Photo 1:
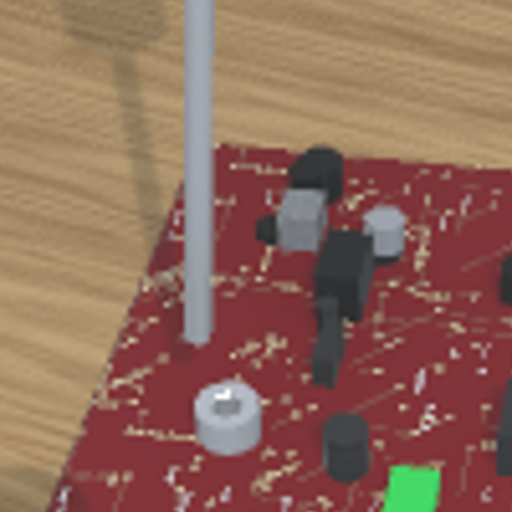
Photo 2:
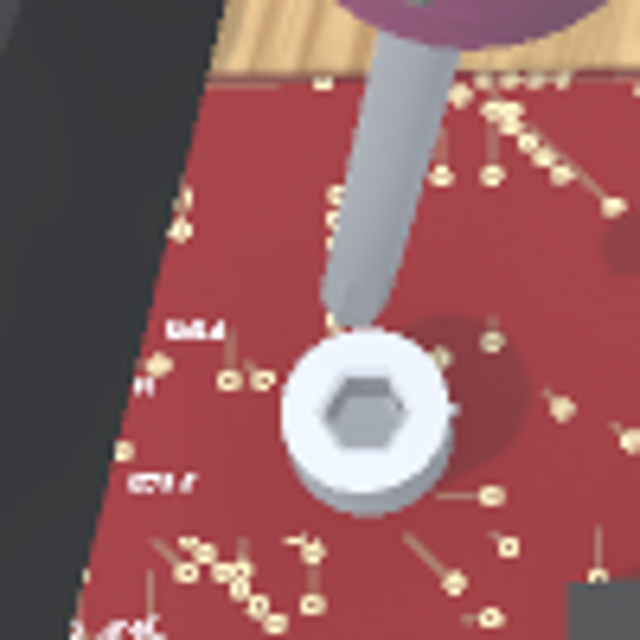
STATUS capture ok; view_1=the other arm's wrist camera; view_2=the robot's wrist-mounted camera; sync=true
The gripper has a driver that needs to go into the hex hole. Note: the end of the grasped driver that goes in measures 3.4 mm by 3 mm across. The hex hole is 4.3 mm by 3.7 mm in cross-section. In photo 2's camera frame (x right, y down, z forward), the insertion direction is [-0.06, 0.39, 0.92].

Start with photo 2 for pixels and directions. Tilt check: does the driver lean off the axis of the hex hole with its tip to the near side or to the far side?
Far side

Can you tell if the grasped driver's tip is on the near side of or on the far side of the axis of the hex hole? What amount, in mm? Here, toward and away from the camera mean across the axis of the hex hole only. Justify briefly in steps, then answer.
Photo 2: tip at x=354, y=297, hex hole at x=364, y=410
Photo 1: tip at x=198, y=338, hex hole at x=227, y=404
Let g be the gap along the axis, d the offset away from photo 2's camera, and s the offset to the right in photo 2
s ≈ 0.9 mm
In photo 2 it looks 5.6 mm out along the axis: 0.26 g + 0.97 d - 0.01 s = 5.6
In photo 1 it looks 8.8 mm out along the axis: 0.72 g + 0.04 d + 0.69 s = 8.8
Solving: g = 11.2 mm, d = 2.8 mm
Final answer: Far side, 2.8 mm

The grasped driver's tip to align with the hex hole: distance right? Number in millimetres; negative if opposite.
-0.9

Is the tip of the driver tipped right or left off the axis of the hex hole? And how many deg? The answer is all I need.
Left, 6°
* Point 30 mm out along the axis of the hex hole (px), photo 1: x=207, y=227
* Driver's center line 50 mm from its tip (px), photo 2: x=423, y=27
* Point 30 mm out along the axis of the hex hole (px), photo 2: x=322, y=244
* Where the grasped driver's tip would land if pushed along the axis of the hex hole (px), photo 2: x=369, y=356
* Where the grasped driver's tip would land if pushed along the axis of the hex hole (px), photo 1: x=206, y=401

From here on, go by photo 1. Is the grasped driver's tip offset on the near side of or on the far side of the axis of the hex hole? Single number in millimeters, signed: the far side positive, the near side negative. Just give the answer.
+1.1

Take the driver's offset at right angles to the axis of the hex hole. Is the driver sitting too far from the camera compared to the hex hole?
Yes
